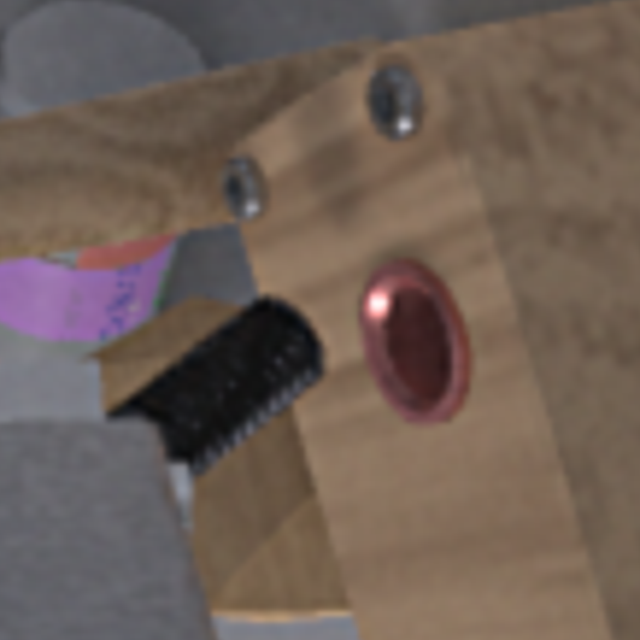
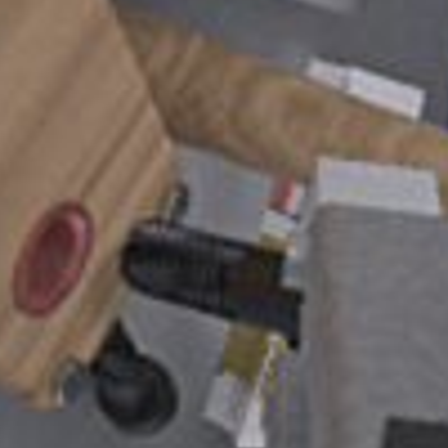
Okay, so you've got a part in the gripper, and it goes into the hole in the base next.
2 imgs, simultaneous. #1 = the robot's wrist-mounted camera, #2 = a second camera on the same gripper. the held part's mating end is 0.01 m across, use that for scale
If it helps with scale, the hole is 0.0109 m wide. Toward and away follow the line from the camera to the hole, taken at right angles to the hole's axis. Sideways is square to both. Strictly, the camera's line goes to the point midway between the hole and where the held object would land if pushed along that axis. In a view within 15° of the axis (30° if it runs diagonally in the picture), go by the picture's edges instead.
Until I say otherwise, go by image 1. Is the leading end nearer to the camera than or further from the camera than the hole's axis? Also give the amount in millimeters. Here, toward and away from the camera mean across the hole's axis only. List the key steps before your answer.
Image 1: leading end at (290, 337), hole at (408, 344)
Image 2: leading end at (144, 255), hole at (57, 261)
Let g be the gap along the axis, d the offset away from image 1's camera, and s the offset downward in image 1
s ≈ -3.6 mm
In image 1 it looks 10.3 mm out along the axis: 0.83 g + 0.56 d + 0.01 s = 10.3
In image 2 it looks -5.3 mm across the axis (down is positive): -0.95 d - 0.32 s = -5.3
Solving: g = 7.9 mm, d = 6.8 mm
So: 6.8 mm further
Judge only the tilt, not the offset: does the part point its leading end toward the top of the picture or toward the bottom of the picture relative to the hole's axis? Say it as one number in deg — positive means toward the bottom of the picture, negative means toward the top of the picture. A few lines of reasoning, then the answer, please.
Leading end at (290, 337)
10 mm back along its center line: (214, 396)
If it were straight, that would be at (197, 361)
The difference has a component of 38.3 px toward the bottom of the picture
At about 11.07 px/mm, that's 38.3 / 11.07 = 3.5 mm
Its rear end leans asin(3.5 / 10) = 20° that way, so its leading end points toward the top of the picture
So: -20
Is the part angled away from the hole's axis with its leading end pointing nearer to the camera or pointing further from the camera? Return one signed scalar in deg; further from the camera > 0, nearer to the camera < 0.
+2
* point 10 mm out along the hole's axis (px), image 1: (318, 370)
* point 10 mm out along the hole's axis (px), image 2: (124, 291)
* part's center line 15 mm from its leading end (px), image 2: (232, 279)
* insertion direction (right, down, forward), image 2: [-0.89, -0.27, 0.36]
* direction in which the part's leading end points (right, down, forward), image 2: [-0.79, -0.04, 0.61]
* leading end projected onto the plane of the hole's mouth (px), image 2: (92, 232)
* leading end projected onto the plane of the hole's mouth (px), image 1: (359, 318)
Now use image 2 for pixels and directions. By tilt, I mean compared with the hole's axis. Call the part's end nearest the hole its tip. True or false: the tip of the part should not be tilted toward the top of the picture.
False
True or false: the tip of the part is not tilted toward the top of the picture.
True
